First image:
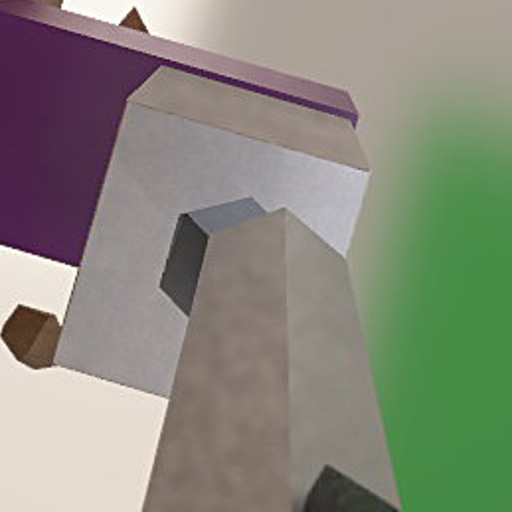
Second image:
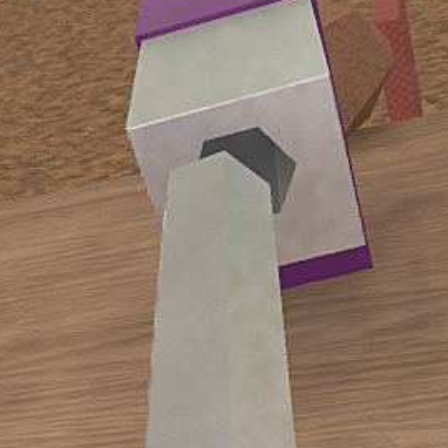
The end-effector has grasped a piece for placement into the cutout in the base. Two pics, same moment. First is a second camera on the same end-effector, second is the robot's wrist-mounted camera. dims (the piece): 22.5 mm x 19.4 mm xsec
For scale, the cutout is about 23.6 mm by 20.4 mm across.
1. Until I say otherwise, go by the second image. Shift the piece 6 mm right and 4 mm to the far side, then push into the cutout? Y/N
No. Turn the piece 6° clockwise, as seen from its back end. Then make that move, and slide it straight in.
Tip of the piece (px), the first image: (270, 286)
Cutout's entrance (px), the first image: (231, 268)
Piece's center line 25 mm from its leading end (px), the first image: (269, 343)
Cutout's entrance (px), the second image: (243, 177)
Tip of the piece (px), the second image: (215, 204)
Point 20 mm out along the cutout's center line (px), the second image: (245, 220)
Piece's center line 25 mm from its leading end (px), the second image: (215, 267)
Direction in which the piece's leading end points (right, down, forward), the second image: [0.00, -0.60, 0.80]
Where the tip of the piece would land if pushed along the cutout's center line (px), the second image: (215, 160)
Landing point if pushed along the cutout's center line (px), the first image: (271, 249)

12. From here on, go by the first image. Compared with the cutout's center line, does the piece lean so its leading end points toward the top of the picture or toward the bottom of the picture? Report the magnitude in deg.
0°

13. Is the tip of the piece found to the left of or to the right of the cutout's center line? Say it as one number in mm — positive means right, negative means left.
6
